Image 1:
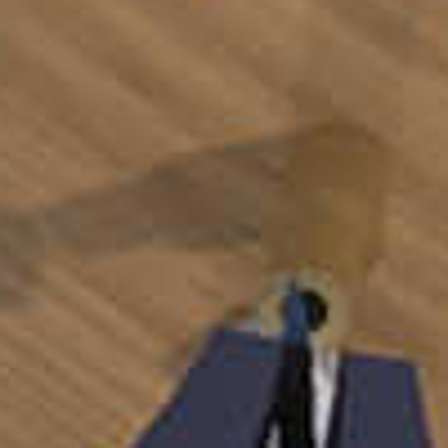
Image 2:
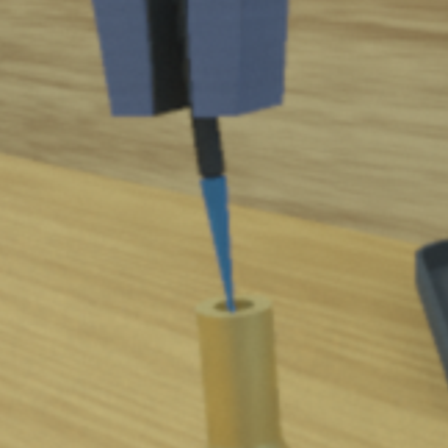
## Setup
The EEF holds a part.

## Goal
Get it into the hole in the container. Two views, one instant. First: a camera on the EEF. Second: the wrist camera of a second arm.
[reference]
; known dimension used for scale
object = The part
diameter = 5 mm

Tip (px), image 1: (294, 279)
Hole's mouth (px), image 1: (303, 310)
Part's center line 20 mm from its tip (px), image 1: (294, 340)
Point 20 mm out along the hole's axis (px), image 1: (291, 360)
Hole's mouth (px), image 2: (233, 305)
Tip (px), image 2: (232, 313)
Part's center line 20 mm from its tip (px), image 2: (216, 203)
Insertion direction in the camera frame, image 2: [0.08, 0.94, 0.33]
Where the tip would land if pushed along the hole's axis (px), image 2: (232, 314)
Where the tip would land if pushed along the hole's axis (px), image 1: (294, 278)
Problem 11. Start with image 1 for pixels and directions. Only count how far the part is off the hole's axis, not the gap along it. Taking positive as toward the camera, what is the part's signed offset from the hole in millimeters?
+4.9 mm
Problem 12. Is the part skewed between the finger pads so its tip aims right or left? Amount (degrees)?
6° left
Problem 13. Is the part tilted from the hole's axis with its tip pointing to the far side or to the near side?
Near side
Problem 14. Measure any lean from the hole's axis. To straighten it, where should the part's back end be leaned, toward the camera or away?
It should be leaned toward the camera.
